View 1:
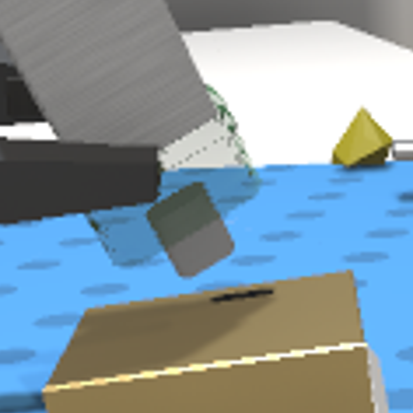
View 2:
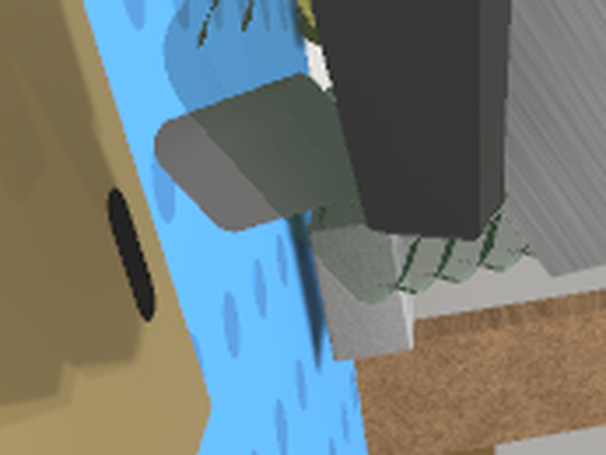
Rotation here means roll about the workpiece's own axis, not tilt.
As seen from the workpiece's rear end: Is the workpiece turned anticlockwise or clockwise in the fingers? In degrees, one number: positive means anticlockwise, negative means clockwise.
+17
